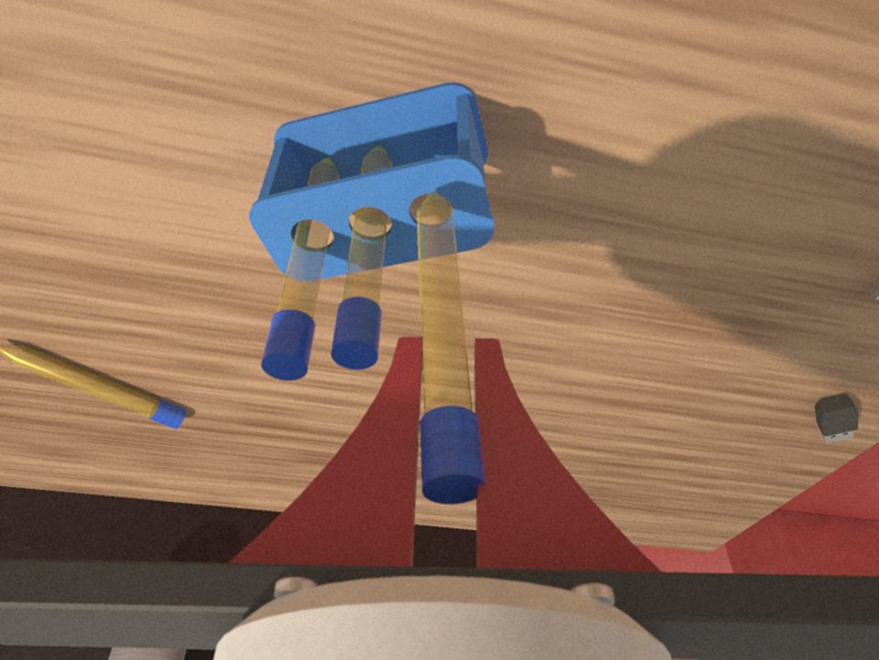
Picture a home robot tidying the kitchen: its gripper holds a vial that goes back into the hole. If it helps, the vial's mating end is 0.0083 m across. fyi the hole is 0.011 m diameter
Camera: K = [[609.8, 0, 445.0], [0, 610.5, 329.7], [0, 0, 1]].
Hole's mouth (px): (430, 211)
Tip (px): (433, 195)
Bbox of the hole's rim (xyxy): [408, 193, 452, 228]
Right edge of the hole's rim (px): (452, 212)
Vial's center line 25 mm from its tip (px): (438, 265)
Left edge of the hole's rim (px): (408, 211)
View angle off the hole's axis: 39°
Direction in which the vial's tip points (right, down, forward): [-0.05, -0.74, 0.67]
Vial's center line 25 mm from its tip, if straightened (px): (432, 267)
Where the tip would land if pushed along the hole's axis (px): (433, 188)
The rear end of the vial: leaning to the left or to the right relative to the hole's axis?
Right
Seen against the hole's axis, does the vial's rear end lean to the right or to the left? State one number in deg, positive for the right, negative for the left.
3
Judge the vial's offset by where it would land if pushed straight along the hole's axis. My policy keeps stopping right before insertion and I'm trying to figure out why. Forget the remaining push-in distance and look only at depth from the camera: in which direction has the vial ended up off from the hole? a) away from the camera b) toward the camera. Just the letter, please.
b
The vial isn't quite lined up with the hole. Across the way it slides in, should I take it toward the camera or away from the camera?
away
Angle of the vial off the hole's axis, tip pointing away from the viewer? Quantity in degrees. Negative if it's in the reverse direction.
1
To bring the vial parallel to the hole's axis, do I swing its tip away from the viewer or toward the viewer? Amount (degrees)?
1° toward
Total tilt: 3°
